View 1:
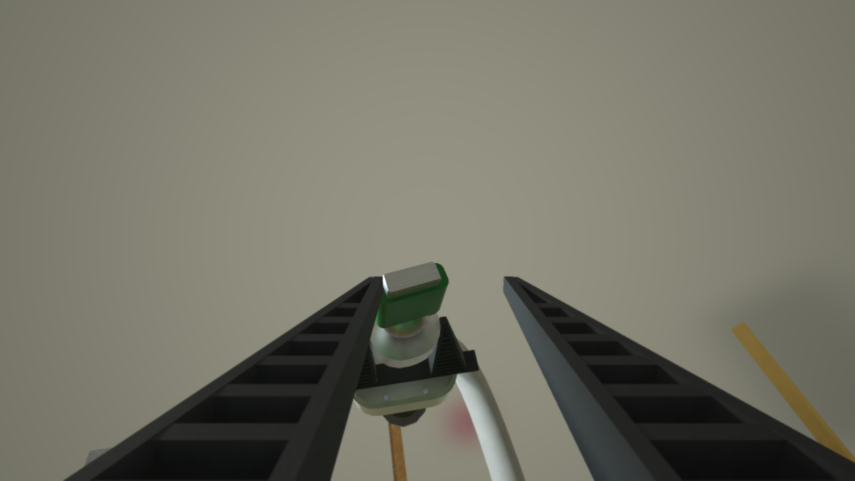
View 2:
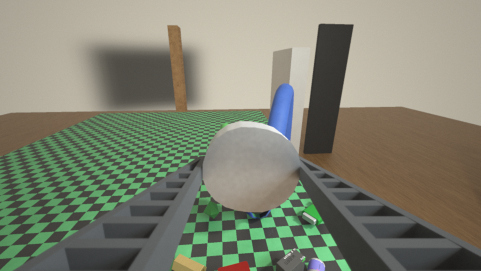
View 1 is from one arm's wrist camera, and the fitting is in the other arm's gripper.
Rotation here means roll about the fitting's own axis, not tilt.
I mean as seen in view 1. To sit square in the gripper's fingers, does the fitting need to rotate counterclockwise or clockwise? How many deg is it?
clockwise, 11°
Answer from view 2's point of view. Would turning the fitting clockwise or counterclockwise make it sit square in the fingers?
counterclockwise
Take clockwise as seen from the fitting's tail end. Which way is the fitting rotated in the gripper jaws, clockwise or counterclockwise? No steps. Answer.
clockwise
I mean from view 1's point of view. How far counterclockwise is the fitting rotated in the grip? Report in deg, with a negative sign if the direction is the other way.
11
